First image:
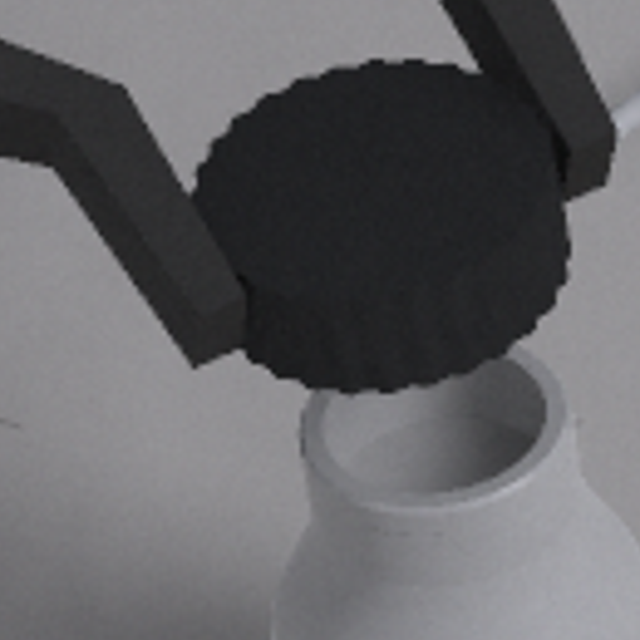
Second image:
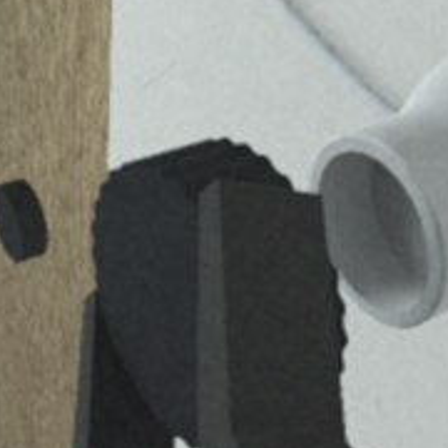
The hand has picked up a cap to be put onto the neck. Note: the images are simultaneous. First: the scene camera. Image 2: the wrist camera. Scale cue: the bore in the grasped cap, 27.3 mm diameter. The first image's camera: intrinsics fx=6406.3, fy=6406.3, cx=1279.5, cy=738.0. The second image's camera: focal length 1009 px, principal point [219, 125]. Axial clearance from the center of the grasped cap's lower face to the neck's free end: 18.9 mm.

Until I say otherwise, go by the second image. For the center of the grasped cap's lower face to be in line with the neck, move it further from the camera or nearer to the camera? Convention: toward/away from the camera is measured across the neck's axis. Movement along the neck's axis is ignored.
further
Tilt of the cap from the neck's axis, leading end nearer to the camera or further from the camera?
further
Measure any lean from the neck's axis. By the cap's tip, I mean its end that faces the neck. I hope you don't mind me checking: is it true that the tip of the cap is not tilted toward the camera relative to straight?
Yes
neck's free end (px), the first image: [434, 418]
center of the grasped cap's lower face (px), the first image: [392, 270]
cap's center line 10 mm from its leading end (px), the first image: [374, 188]
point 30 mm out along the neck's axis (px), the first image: [397, 168]
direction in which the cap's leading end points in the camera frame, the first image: [0.07, 0.69, 0.73]
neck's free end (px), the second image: [369, 231]
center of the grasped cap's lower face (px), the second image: [249, 277]
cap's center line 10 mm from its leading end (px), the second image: [175, 306]
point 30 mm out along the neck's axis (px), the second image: [159, 316]
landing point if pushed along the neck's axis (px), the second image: [376, 226]
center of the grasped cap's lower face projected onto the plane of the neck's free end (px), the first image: [416, 426]
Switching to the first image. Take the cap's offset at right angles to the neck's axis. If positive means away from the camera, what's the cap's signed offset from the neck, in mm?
-0.8 mm
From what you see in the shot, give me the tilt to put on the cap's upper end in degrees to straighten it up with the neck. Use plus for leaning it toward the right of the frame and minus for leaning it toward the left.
3°
